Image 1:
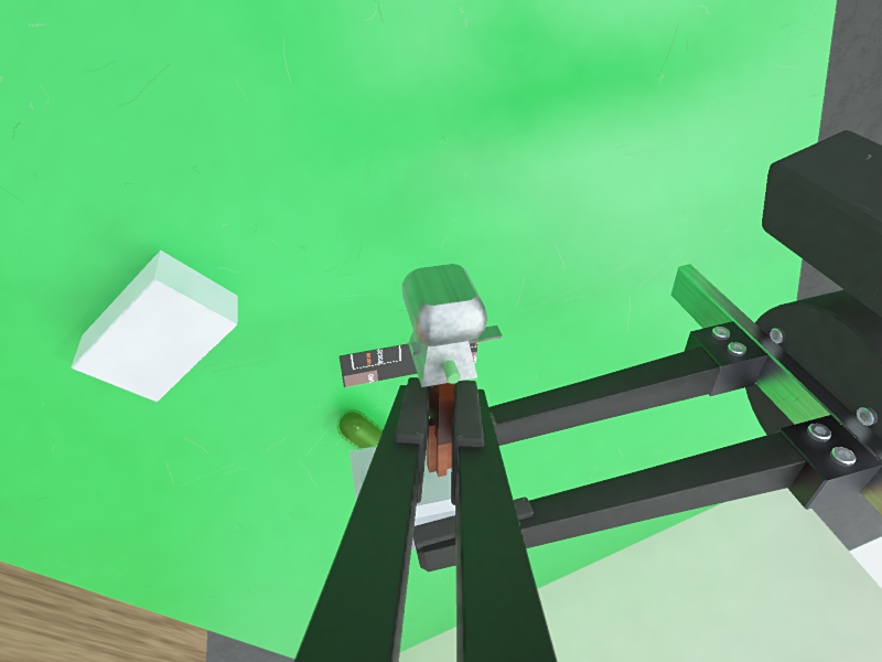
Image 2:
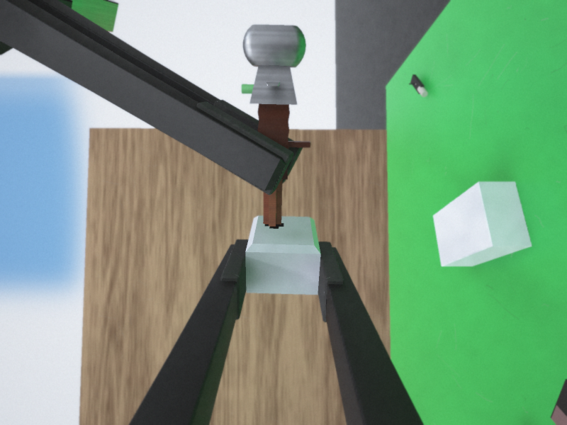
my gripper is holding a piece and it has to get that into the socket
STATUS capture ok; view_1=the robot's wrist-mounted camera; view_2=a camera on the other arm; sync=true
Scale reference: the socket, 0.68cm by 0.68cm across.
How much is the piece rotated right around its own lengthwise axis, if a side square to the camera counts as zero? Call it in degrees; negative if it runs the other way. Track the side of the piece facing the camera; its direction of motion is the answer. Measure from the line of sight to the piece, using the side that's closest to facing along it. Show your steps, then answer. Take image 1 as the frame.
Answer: Across its leading end, its midline runs from x=427, y=469 to x=450, y=464
Square to the camera, that would run from x=427, y=466 to x=451, y=467
So it's rolled about 15° right
Final answer: +15
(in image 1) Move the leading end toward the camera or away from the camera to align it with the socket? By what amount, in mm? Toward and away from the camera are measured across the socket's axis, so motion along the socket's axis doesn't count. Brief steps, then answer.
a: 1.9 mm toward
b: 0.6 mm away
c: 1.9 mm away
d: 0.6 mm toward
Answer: Image 1: leading end at x=439, y=467, socket at x=396, y=486
Image 2: leading end at x=272, y=222, socket at x=274, y=224
Let g be the gap along the axis, d the offset away from image 1's camera, and s the offset to the right in image 1
s ≈ 11.1 mm
In image 1 it looks 4.0 mm out along the axis: 0.55 g + 0.83 d - 0.06 s = 4.0
In image 2 it looks 0.6 mm out along the axis: 0.92 g - 0.09 d - 0.39 s = 0.6
Solving: g = 5.5 mm, d = 1.9 mm
Final answer: a
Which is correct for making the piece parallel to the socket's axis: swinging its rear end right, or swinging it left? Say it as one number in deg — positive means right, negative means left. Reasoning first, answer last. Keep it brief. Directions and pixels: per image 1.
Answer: Leading end at x=439, y=467
50 mm back along its center line: x=442, y=313
If it were straight, that would be at x=445, y=312
The difference has a component of 3.0 px left
At about 5.19 px/mm, that's 3.0 / 5.19 = 0.6 mm
Its rear end leans asin(0.6 / 50) = 1° that way, so its leading end points right
Final answer: +1
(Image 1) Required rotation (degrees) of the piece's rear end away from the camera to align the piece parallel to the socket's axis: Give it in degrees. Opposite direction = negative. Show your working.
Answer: If it were straight, the piece would be seen about 35° from end-on
It's seen about 35° from end-on
Its rear end leans 35 - 35 = 0°
Final answer: 0
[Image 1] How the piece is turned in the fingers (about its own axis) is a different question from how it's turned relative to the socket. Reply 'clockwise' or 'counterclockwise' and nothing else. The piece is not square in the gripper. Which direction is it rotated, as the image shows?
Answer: counterclockwise
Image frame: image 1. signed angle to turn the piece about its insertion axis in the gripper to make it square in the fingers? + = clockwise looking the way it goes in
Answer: +17°
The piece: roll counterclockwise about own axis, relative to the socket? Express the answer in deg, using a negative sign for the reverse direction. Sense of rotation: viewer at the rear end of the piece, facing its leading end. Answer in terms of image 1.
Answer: +1
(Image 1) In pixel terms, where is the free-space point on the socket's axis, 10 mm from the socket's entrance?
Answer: x=394, y=463
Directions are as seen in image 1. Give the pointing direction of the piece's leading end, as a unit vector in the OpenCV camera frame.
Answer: [-0.01, 0.76, 0.65]
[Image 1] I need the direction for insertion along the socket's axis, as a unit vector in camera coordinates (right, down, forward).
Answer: [-0.02, 0.76, 0.65]
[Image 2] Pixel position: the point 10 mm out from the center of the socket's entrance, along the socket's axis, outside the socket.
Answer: x=274, y=198
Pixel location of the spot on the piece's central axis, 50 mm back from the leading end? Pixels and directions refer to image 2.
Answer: x=274, y=56
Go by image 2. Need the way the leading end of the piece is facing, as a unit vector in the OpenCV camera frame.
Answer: [-0.02, 0.94, 0.35]
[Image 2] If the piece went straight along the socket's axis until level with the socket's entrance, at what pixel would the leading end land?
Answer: x=272, y=238
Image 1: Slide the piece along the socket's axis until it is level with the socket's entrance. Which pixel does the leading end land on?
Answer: x=438, y=479
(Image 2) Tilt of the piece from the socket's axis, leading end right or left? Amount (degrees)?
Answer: 0°
